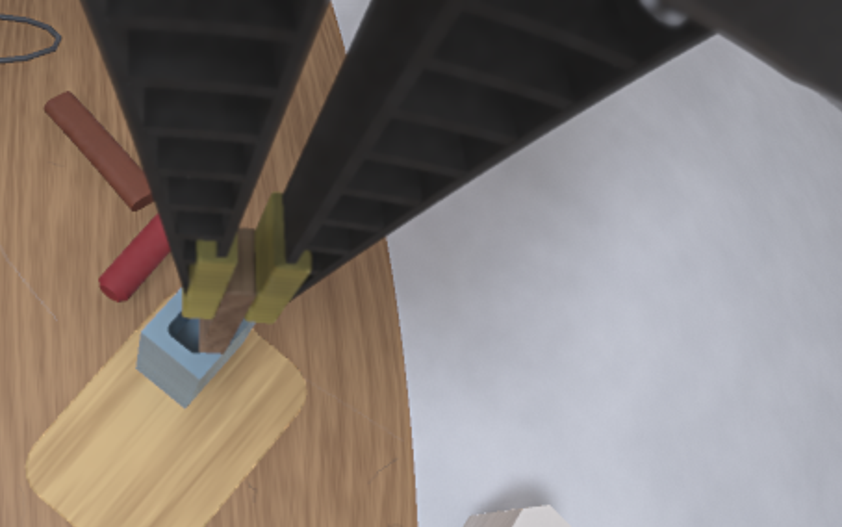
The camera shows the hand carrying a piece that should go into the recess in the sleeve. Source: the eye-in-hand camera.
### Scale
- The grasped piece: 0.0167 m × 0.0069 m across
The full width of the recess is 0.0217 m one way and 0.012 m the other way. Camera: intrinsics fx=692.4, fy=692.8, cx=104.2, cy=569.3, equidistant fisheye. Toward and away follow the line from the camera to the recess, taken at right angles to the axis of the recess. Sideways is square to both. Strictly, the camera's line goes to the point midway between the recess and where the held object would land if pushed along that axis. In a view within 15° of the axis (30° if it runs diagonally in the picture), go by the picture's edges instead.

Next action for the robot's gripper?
Turn the piece 38° clockwise, as seen from its top. Move the piece 0.25 cm left and 0.21 cm away from the camera. Then slide it straight in.
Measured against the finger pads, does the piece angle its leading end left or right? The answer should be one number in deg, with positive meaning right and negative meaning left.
0
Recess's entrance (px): (205, 316)
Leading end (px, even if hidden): (211, 325)
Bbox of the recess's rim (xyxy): [163, 277, 245, 357]
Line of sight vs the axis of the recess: 22°
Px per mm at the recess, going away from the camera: 3.3
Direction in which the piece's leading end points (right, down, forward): [0.01, -0.01, 1.00]
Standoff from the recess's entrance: 0.11 cm
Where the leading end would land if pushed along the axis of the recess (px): (211, 326)
